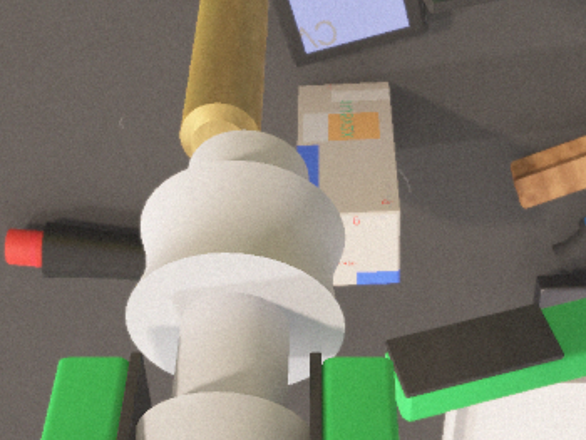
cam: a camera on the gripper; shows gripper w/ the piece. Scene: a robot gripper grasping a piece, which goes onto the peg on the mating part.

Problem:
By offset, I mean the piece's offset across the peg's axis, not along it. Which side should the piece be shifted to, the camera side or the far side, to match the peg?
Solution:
The far side, 2.2 mm.

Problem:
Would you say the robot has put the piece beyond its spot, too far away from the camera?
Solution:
No

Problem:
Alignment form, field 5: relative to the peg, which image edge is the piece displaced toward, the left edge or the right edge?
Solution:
Right edge

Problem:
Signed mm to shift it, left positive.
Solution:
5.2 mm

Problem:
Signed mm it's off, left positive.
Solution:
-5.2 mm

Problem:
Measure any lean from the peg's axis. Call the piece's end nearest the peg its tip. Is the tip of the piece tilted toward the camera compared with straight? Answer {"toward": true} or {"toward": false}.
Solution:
{"toward": true}

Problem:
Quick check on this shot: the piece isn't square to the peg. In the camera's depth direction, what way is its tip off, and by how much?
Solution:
Toward the camera, 7°

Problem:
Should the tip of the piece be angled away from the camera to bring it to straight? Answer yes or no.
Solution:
yes
